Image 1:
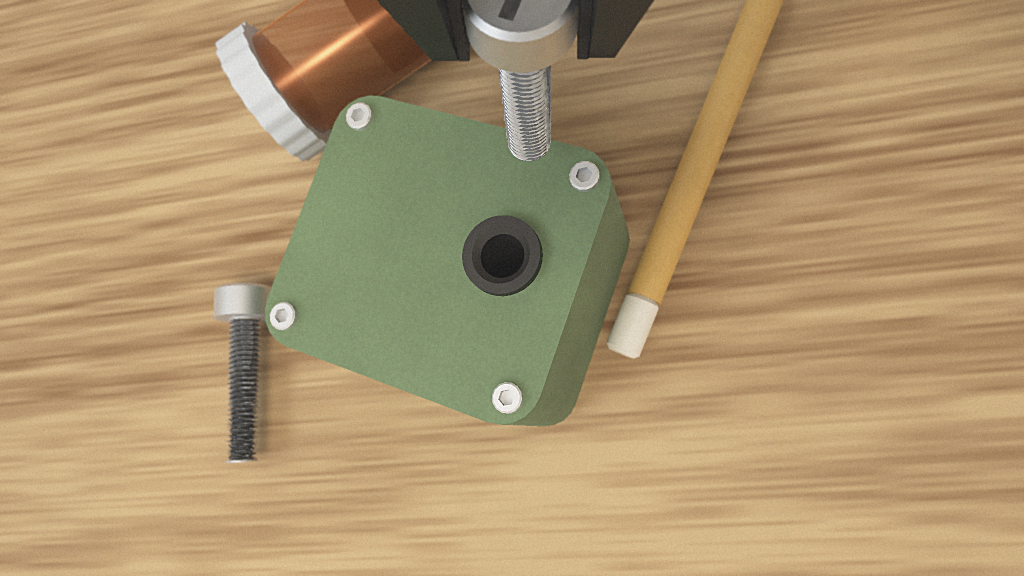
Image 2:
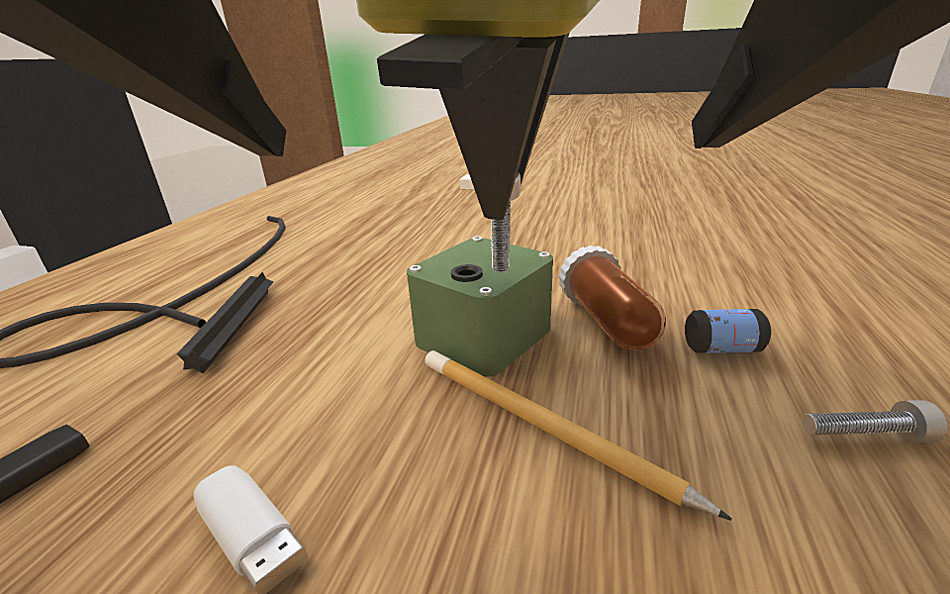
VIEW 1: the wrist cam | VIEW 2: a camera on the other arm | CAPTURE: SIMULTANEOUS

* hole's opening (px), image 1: (500, 254)
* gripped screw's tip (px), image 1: (529, 142)
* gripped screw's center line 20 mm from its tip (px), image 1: (525, 85)
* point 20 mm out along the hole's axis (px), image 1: (470, 226)
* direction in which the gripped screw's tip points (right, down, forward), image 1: [0.05, 0.25, 0.97]
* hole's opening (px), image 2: (466, 270)
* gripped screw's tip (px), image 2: (500, 267)
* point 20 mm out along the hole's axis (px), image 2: (464, 230)
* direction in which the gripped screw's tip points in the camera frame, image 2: [0.03, 0.78, 0.63]
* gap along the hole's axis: 6.5 mm
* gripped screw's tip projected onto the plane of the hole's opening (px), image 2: (500, 281)
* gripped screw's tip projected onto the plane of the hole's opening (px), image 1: (536, 155)
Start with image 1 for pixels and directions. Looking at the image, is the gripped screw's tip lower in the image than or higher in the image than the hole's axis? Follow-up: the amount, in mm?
higher, 18.9 mm
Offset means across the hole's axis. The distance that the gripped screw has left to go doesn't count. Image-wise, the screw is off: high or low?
High
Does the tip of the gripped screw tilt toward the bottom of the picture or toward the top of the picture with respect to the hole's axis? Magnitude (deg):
down, 4 degrees
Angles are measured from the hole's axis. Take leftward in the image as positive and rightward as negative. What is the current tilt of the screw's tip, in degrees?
11°
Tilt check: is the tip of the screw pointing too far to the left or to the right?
left
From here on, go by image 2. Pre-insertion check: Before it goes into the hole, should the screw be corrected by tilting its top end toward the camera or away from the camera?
Its top end should be tilted 11° away from the camera.
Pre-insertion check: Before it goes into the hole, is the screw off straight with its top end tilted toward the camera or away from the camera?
Its top end is tilted 11° toward the camera.
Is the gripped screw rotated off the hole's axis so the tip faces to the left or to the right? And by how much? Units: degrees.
0 degrees
